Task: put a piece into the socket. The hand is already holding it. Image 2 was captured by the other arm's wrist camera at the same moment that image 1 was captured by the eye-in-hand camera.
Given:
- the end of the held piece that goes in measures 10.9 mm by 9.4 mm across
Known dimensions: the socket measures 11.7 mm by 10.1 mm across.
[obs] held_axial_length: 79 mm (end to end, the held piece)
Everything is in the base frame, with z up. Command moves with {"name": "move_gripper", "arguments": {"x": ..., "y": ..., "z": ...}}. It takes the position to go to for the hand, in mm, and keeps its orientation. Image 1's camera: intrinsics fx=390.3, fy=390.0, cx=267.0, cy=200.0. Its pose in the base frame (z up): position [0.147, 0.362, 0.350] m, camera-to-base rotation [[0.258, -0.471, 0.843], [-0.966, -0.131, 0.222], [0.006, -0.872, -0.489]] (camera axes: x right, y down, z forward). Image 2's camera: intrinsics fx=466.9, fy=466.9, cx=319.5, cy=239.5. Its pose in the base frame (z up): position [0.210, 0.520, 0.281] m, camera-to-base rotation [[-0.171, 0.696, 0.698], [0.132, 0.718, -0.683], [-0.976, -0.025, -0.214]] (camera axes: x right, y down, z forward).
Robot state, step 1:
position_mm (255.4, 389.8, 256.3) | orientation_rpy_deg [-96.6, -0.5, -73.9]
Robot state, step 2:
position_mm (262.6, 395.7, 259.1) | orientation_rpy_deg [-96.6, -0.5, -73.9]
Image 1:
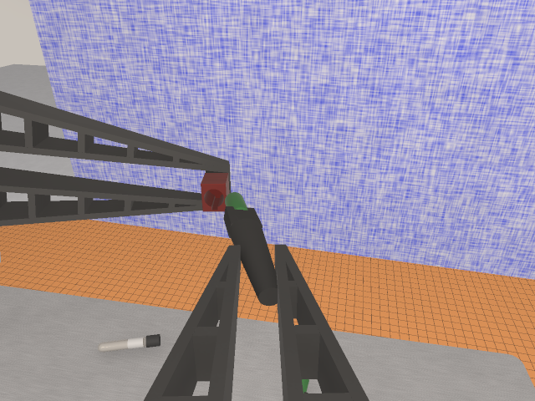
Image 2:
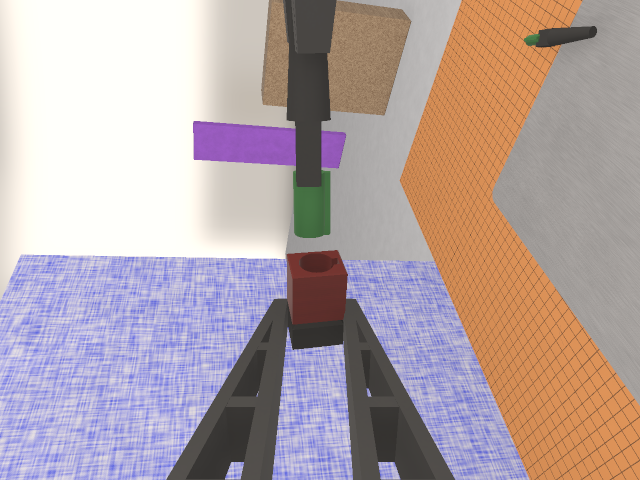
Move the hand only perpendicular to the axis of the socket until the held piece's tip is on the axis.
{"name": "move_gripper", "arguments": {"x": 259.8, "y": 405.8, "z": 258.7}}

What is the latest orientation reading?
[-96.6, -0.5, -73.9]

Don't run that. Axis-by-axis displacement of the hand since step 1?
(7.2, 5.9, 2.8)
